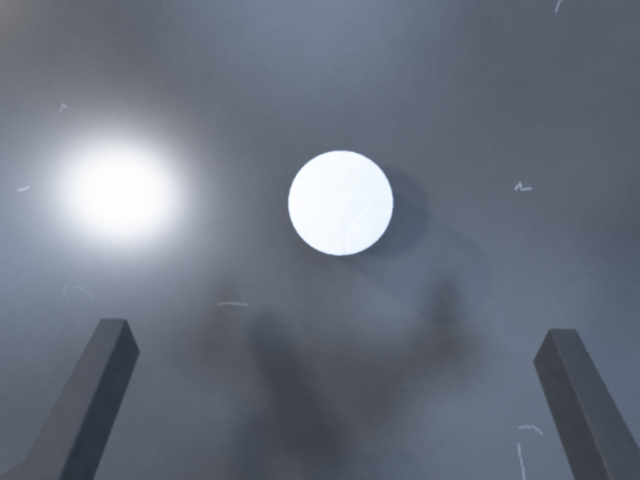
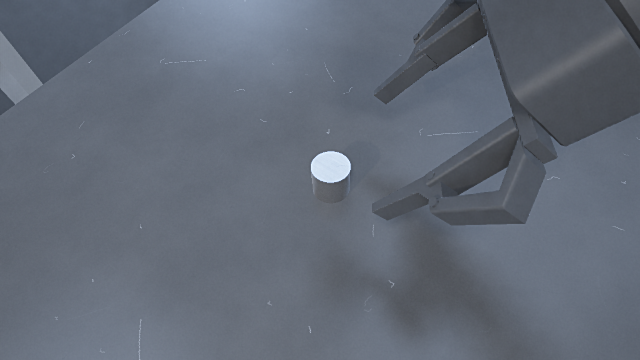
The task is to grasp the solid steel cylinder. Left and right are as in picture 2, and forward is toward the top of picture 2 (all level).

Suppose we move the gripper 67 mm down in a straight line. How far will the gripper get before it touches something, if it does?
About 46 mm
